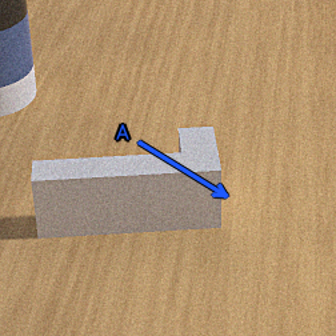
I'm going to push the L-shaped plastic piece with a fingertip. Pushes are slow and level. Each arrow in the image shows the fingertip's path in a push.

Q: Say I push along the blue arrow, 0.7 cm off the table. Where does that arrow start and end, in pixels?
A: From (139, 142) to (225, 195)

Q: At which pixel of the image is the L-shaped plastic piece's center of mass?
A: (142, 189)

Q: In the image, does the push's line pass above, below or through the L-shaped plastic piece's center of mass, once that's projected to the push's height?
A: Above it

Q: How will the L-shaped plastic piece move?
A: It slides, and turns clockwise by about 45° (seen from above).
